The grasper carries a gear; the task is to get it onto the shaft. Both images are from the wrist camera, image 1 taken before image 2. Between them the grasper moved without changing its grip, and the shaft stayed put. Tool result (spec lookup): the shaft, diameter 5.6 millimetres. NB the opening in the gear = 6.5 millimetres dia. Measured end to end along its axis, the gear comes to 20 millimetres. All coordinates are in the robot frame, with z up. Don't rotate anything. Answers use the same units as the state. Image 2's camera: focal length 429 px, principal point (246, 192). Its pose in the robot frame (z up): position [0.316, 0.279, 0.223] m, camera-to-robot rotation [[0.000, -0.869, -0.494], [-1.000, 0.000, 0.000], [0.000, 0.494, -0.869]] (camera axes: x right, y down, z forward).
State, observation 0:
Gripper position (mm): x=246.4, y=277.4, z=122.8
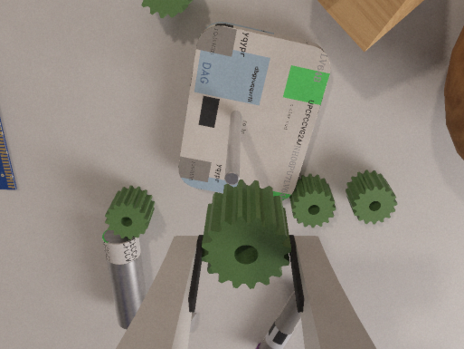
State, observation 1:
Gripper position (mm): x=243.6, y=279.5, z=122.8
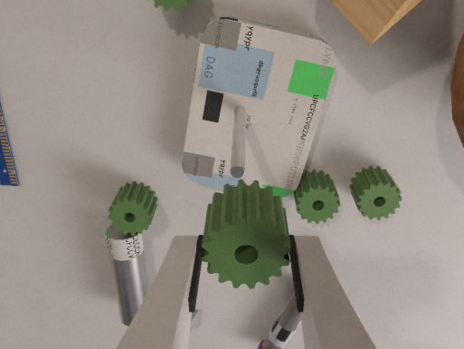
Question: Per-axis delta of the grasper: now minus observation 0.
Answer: x=-2.8, y=2.1, z=0.0
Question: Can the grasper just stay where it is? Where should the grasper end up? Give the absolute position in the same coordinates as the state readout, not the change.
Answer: x=243.6, y=279.5, z=122.8
